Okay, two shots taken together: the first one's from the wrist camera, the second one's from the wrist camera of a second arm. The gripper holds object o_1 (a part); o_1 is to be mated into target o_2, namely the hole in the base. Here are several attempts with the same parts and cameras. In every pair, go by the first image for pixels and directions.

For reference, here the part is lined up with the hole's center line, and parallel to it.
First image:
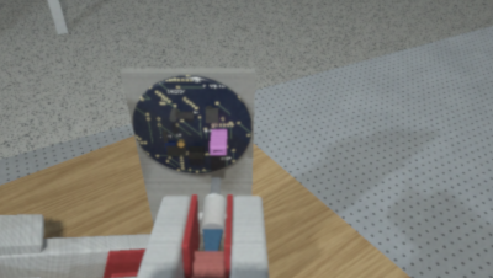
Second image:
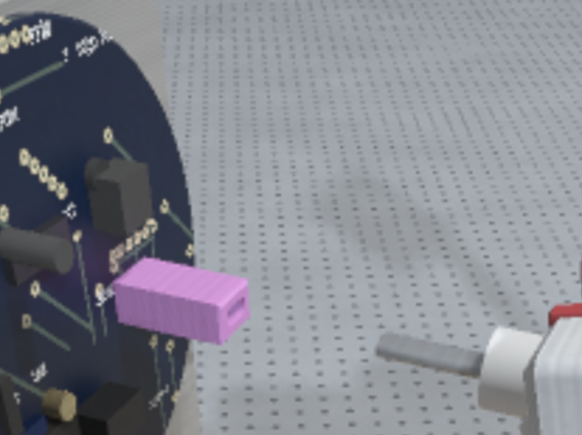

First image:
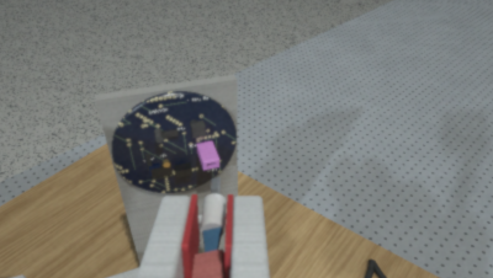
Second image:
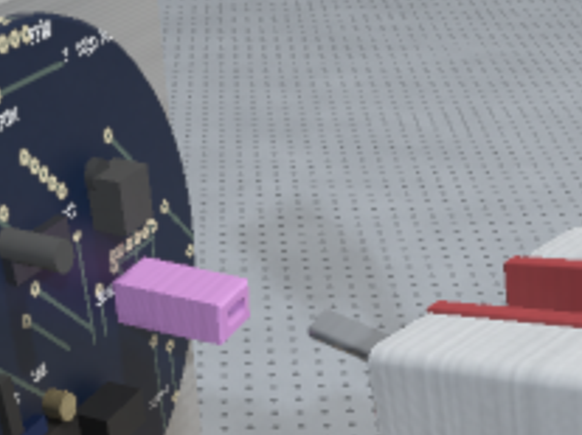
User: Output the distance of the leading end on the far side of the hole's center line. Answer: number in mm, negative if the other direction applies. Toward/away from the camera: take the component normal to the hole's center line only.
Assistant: -1.3

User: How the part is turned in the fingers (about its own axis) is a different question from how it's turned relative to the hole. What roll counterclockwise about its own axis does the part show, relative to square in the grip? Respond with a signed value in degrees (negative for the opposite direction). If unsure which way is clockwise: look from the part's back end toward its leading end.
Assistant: 18.3

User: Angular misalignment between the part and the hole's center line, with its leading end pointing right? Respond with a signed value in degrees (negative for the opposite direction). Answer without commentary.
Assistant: 16.5

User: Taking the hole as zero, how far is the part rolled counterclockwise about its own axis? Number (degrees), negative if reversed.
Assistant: 18.3

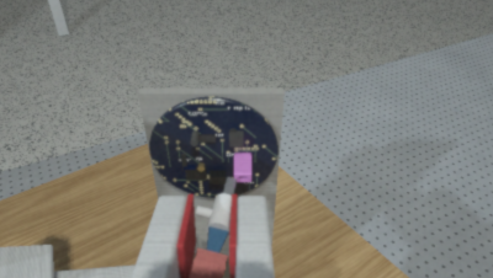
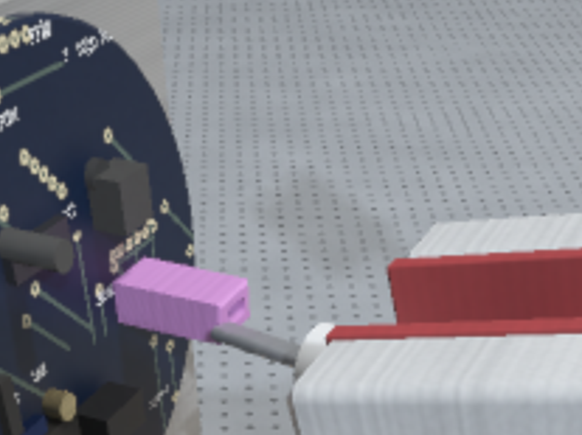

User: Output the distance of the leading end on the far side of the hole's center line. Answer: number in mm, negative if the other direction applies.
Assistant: 0.1

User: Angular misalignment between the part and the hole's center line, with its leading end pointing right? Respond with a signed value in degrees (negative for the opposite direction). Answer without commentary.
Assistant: 9.5

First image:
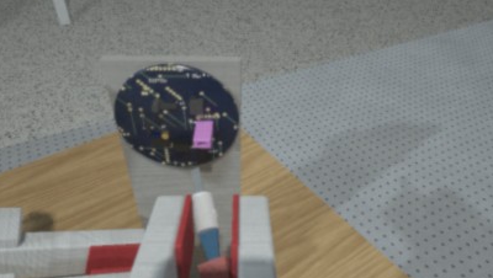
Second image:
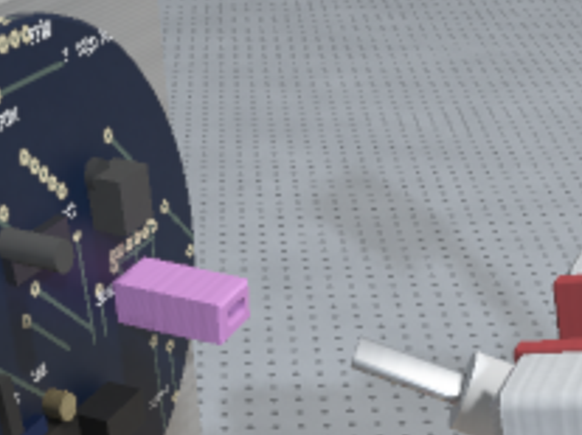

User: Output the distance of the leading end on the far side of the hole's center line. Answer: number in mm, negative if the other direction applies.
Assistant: 1.0

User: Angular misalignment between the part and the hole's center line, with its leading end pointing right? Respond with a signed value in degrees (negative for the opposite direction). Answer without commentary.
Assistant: -17.4

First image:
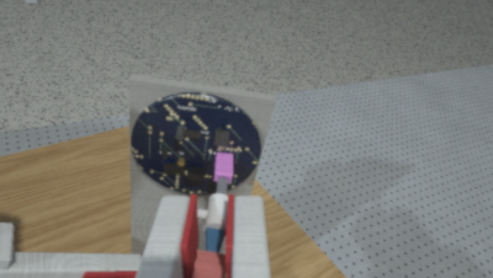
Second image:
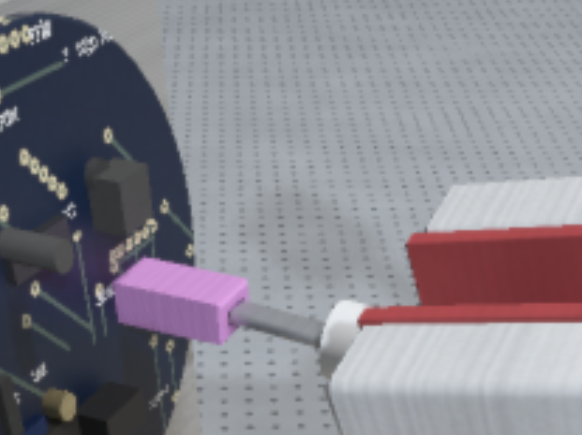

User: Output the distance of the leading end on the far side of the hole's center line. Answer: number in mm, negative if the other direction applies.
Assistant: -0.1

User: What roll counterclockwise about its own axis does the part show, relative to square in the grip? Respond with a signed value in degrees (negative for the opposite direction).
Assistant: -9.0

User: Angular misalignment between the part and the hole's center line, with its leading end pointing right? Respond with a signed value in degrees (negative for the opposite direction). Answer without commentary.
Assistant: 3.8

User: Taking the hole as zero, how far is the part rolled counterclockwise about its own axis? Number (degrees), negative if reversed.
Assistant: 0.5

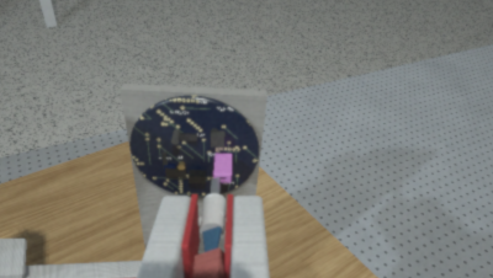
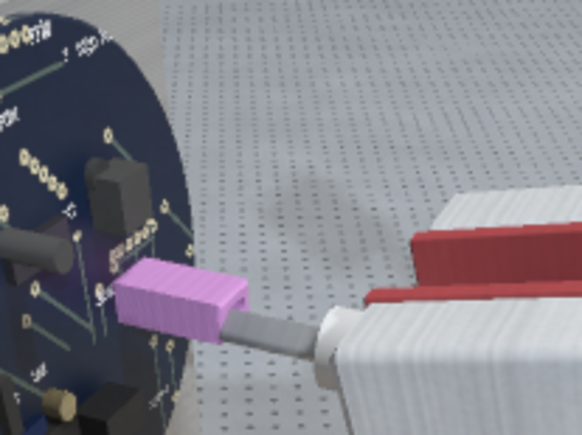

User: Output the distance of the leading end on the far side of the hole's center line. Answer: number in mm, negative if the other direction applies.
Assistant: 0.3

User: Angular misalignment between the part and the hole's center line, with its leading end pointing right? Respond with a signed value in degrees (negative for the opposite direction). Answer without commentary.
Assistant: 0.0
